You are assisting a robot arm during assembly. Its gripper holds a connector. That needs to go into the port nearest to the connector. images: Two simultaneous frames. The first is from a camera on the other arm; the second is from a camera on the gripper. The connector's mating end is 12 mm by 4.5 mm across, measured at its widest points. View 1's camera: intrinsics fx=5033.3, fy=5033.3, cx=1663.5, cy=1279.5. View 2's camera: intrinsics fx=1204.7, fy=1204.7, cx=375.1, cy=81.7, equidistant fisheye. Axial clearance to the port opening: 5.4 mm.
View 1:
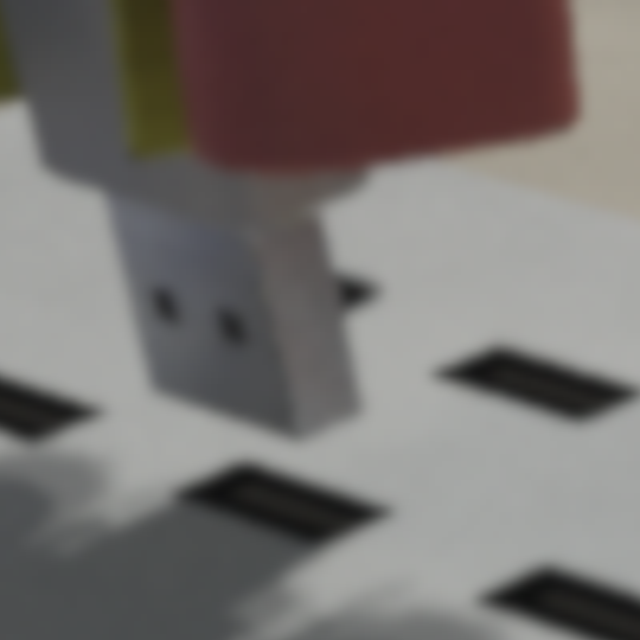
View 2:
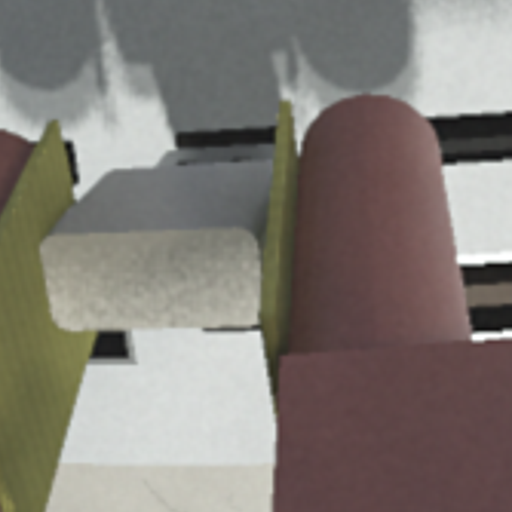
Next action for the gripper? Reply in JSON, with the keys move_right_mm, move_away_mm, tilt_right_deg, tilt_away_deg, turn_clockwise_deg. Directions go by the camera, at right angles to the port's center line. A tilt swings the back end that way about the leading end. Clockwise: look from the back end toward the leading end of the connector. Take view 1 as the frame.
{"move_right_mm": 0.1, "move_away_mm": -0.1, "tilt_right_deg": 0, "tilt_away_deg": 0, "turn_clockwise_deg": 0}
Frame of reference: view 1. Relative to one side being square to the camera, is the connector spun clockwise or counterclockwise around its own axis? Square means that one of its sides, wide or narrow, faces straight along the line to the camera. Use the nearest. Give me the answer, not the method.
counterclockwise
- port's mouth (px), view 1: (282, 502)
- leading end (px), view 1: (258, 405)
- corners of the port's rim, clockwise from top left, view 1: (163, 493), (244, 456), (402, 511), (322, 549)
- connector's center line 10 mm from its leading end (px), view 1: (215, 219)
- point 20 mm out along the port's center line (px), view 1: (198, 130)
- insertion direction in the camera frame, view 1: [0.05, 0.83, 0.55]
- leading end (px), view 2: (227, 168)
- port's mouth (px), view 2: (236, 153)
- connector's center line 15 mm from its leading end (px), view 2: (193, 217)
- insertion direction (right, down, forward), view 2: [0.08, -0.22, 0.97]
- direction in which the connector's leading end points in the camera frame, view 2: [0.08, -0.22, 0.97]
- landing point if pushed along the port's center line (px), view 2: (238, 152)
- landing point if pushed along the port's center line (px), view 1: (279, 501)
